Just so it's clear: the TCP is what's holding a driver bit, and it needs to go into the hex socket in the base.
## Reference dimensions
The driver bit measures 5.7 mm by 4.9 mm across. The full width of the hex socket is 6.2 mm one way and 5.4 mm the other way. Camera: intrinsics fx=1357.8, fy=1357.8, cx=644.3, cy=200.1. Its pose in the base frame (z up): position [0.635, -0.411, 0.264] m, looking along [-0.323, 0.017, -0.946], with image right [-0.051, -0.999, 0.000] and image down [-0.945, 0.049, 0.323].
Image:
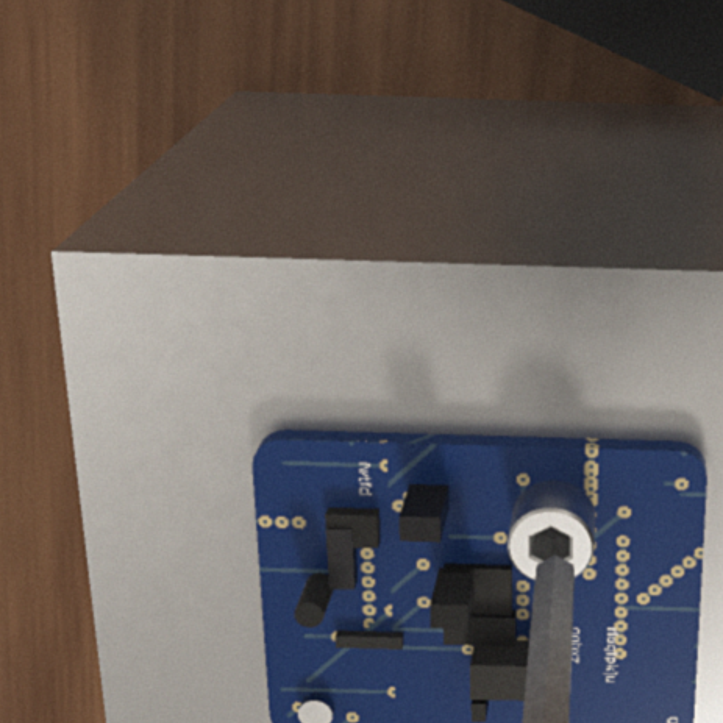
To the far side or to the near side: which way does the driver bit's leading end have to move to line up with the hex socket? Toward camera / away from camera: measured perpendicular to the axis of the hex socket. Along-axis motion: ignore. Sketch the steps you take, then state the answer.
Tip at (555, 572), hex socket at (550, 547)
Gap along the axis ≈ 12.1 mm
Pushed straight in, it lands at (560, 522)
Its miss has a component of 26.1 px to the near side
Scale that way ≈ 6.21 px/mm
Offset = 26.1 / 6.21 = 4.2 mm
Final answer: Far side
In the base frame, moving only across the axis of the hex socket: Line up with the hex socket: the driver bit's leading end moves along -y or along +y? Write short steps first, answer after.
Move right ≈ -1.0 mm, along [-0.17, -0.99, 0.00]
Move to the far side ≈ 4.2 mm, along [-0.99, 0.17, 0.00]
y: -1.0 × -0.99 + 4.2 × 0.17 = 1.7 mm
Final answer: +y
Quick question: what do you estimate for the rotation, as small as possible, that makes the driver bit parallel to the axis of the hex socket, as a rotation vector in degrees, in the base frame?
[-2, -2, 0]
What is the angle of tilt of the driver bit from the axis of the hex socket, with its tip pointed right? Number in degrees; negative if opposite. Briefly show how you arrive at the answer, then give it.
Tip at (555, 572)
20 mm back along its center line: (549, 667)
If it were straight, that would be at (544, 672)
The difference has a component of 4.1 px right
At about 8.59 px/mm, that's 4.1 / 8.59 = 0.5 mm
Its tail end leans asin(0.5 / 20) = 1° that way, so its tip points left
Final answer: -1
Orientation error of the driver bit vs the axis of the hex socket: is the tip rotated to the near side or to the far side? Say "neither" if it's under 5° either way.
neither
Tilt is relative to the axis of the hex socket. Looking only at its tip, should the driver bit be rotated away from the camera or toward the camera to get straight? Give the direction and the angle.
Toward the camera, 2°
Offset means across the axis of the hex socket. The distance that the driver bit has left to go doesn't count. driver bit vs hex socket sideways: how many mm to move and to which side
1.0 mm, left
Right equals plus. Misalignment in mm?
1.0 mm
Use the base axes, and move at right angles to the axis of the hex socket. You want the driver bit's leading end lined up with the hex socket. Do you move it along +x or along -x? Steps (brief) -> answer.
Move right ≈ -1.0 mm, along [-0.17, -0.99, 0.00]
Move to the far side ≈ 4.2 mm, along [-0.99, 0.17, 0.00]
x: -1.0 × -0.17 + 4.2 × -0.99 = -4.0 mm
Final answer: -x
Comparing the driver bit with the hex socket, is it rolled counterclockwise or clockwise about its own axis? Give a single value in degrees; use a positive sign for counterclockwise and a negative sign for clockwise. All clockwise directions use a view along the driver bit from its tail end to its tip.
2
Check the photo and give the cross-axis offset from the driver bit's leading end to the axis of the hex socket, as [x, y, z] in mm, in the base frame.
[-4.0, 1.7, 0.0]
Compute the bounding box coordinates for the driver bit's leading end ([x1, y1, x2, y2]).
[536, 554, 574, 590]
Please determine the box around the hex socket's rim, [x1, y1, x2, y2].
[531, 529, 570, 565]
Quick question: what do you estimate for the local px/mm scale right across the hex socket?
7.2
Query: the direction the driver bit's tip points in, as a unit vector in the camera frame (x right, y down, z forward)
[-0.03, -0.29, 0.96]
